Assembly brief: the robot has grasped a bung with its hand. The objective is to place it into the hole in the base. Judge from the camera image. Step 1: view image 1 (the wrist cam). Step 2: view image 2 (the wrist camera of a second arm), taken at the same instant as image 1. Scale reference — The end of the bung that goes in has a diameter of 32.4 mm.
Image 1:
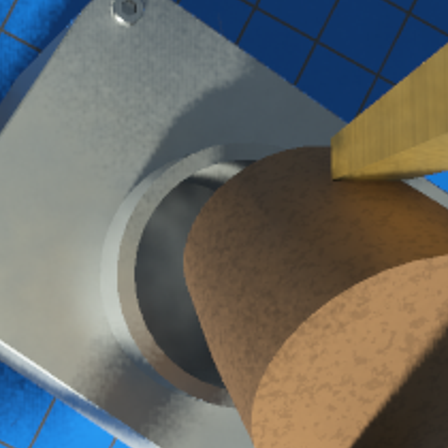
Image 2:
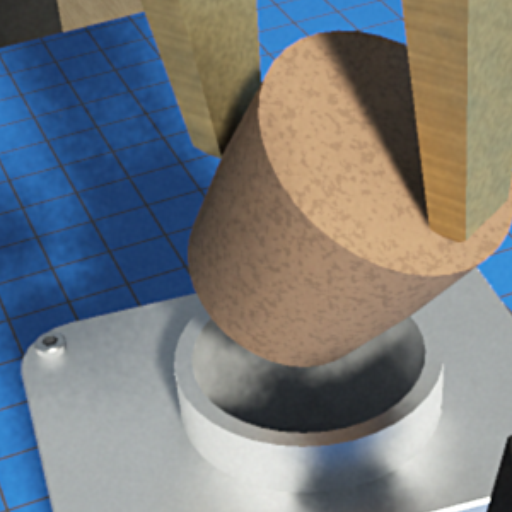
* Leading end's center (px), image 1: (288,242)
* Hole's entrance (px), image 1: (247,275)
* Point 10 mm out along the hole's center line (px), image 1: (278,274)
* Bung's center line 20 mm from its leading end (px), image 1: (361,332)
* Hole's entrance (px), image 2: (307,351)
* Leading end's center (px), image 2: (283,274)
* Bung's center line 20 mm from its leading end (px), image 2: (351,195)
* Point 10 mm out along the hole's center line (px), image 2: (304,296)
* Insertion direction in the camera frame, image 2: [0.09, 0.74, 0.67]
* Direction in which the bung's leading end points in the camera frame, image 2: [-0.37, 0.41, 0.83]
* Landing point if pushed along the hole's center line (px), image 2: (287,338)
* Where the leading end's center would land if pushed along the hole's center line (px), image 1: (252,245)
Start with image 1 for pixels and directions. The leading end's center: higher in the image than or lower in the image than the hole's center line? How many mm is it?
Higher, 4.2 mm
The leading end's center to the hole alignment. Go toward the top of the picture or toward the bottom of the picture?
Down
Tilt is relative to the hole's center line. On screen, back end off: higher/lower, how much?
Lower, 34°
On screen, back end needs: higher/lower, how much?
Higher, 34°
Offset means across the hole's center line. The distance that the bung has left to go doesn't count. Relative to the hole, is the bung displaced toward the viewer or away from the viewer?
Away from the viewer
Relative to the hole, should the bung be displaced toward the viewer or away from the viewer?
Toward the viewer
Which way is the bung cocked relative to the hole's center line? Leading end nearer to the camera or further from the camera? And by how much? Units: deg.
Nearer, 1 deg
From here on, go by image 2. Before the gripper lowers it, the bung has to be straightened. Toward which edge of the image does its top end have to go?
Left
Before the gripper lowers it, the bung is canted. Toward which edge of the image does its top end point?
Right
